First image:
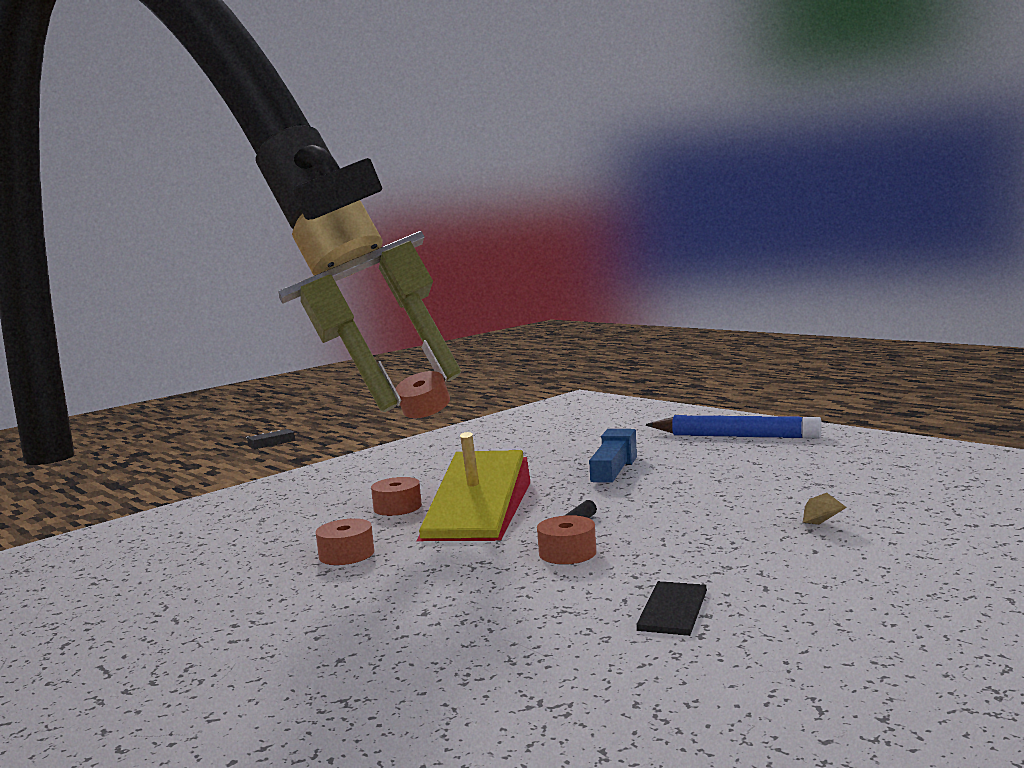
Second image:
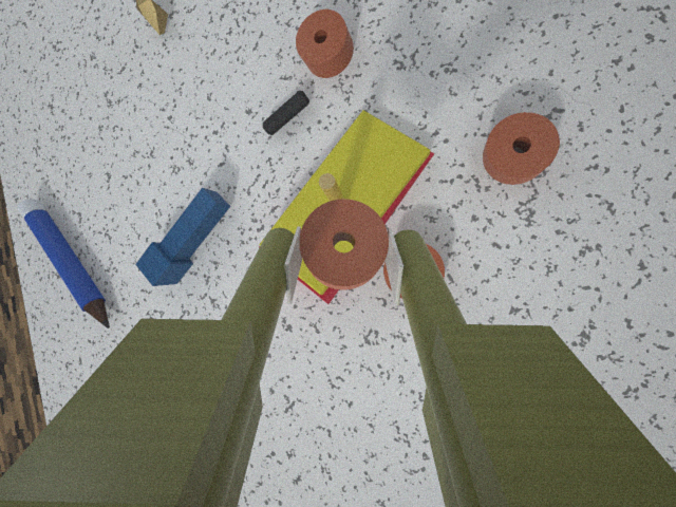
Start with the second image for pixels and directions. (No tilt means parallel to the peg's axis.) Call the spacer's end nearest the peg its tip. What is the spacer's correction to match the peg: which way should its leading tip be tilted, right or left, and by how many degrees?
Right, 10 degrees
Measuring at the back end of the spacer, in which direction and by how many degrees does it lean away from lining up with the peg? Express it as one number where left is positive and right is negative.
-10°
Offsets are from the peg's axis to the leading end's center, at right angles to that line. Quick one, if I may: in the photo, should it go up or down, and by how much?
Up, 38.7 mm
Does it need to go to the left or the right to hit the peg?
left
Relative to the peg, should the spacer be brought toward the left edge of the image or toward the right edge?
It should be brought toward the left edge.
